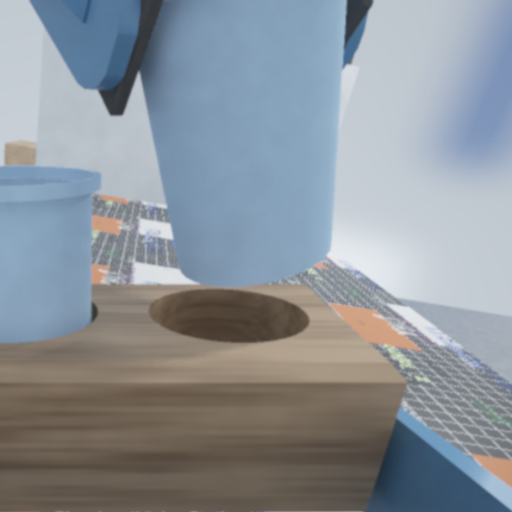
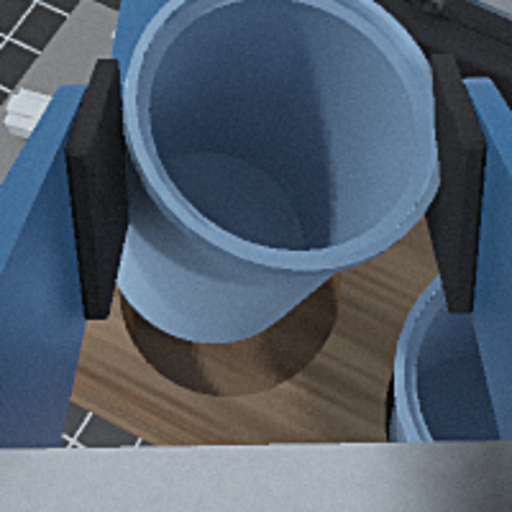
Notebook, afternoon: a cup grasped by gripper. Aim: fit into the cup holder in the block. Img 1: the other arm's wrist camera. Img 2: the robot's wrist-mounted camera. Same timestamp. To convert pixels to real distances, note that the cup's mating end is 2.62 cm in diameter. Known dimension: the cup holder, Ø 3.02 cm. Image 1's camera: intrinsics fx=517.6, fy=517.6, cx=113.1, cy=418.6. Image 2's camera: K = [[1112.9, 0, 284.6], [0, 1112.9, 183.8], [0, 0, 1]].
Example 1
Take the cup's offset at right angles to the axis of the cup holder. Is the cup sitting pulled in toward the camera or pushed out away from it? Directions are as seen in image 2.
Pushed out away from the camera, 2.7 mm.
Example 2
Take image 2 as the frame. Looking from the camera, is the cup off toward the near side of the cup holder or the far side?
Far side
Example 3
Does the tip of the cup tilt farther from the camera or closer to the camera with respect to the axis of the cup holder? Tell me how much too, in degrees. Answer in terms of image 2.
Farther, 2.9 degrees
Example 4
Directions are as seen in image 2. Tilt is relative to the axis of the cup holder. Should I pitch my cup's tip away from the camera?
No.
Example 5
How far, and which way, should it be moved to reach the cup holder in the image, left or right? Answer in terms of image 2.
1.7 mm right
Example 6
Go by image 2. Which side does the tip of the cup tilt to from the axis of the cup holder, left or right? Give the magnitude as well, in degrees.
Left, 14.6 degrees
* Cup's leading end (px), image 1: (252, 252)
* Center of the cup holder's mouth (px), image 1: (227, 312)
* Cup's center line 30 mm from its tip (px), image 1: (237, 52)
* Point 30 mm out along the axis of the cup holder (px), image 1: (248, 133)
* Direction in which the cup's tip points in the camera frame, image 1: [0.23, 0.77, 0.60]
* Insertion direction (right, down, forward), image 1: [0.00, 0.86, 0.52]
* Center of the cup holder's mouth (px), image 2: (230, 286)
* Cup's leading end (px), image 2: (210, 242)
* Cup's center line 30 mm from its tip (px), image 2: (267, 150)
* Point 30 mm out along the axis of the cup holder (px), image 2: (218, 207)
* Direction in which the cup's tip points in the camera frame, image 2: [-0.26, 0.36, 0.90]
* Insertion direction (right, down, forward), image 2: [0.00, 0.38, 0.93]
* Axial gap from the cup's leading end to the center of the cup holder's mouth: 11.4 mm
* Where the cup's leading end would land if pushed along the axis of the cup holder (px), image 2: (215, 270)
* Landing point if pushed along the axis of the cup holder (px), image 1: (243, 314)
